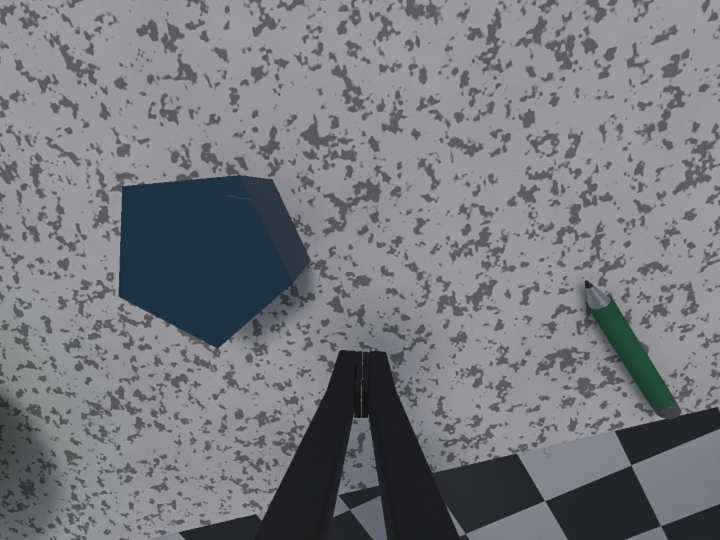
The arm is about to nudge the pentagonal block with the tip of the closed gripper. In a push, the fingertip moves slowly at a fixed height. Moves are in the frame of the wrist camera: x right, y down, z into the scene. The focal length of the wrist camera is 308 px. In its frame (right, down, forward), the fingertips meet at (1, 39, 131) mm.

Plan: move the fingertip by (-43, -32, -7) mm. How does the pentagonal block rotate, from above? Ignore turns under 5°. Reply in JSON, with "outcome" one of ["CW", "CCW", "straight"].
{"outcome": "straight"}
